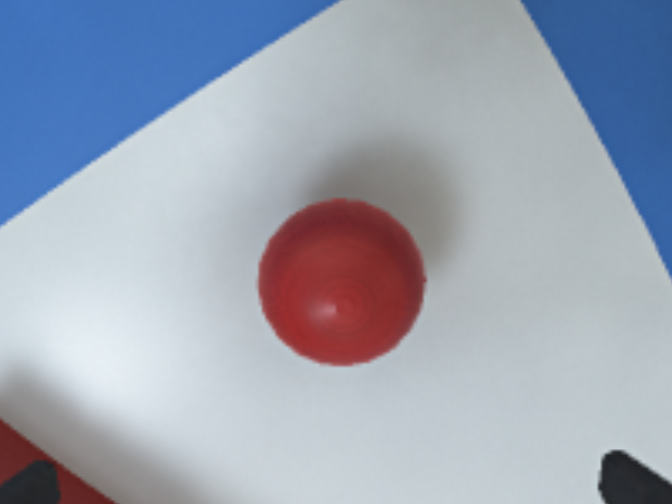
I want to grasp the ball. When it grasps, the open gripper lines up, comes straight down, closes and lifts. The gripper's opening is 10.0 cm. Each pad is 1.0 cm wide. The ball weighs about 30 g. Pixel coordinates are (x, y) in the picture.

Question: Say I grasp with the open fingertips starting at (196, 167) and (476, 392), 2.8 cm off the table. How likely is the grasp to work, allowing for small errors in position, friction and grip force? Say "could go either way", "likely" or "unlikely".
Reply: likely
